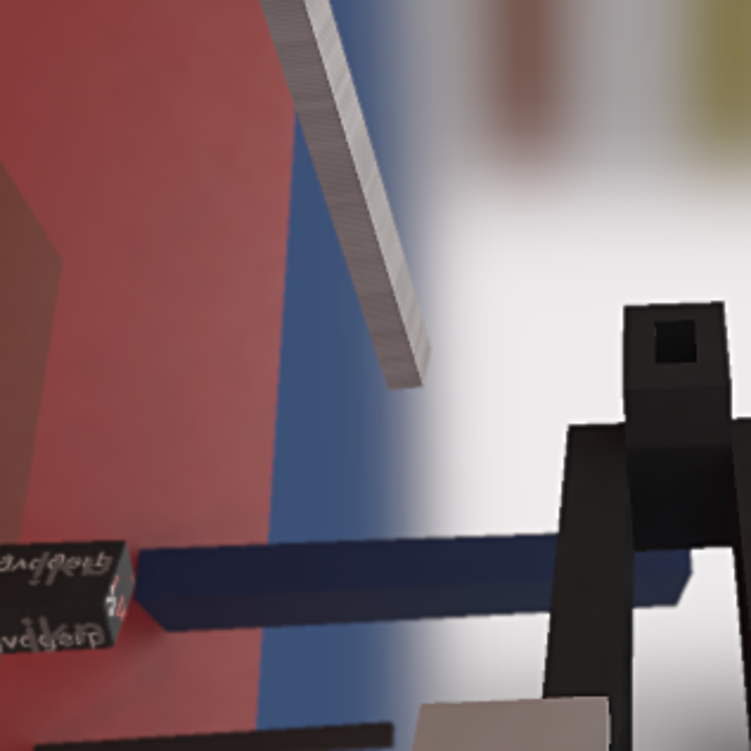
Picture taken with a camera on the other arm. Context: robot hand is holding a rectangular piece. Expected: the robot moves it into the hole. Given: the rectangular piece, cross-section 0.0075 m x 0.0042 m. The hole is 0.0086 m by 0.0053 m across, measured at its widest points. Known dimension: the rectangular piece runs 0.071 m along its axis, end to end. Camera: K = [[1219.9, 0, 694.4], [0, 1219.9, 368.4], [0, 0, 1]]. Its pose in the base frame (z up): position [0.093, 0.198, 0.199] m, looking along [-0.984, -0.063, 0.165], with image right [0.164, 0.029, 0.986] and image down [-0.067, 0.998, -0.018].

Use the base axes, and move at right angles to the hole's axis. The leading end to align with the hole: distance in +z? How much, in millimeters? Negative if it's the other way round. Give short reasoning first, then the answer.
Move right ≈ 33.1 mm, along [0.05, -0.11, 0.99]
Move away from the camera ≈ 1.5 mm, along [-0.72, -0.69, -0.04]
z: 33.1 × 0.99 + 1.5 × -0.04 = 32.7 mm
=> 32.7
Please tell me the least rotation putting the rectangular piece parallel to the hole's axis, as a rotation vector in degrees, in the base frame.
[-3, -3, 4]
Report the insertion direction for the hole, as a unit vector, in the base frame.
[-0.69, 0.71, 0.11]
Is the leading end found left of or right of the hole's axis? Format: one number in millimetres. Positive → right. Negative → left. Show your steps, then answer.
Leading end at (410, 370), hole at (675, 341)
Gap along the axis ≈ 2.1 mm
Pushed straight in, it lands at (413, 382)
Its miss has a component of 264.6 px left
Scale that way ≈ 7.99 px/mm
Offset = 264.6 / 7.99 = 33.1 mm
=> -33.1
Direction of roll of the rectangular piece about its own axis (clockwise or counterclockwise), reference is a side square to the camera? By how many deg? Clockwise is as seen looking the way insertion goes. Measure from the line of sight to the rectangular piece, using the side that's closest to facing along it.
Clockwise, 19°
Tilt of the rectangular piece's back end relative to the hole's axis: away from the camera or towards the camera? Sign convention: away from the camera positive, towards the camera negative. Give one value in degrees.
4
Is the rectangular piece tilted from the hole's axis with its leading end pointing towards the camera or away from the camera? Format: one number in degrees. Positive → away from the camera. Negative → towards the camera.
-4
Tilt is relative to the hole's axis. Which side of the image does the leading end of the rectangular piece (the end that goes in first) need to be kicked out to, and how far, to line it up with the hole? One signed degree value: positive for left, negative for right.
4°
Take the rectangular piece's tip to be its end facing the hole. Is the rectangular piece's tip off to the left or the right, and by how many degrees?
The right, 4°
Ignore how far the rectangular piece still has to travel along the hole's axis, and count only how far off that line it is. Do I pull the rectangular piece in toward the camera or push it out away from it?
Push it out away from the camera, 1.5 mm.
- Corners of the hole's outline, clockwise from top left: (654, 321), (694, 319), (697, 362), (654, 364)
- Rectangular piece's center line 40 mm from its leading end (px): (314, 63)
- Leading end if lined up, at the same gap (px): (674, 328)
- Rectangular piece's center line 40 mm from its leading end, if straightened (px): (342, 72)
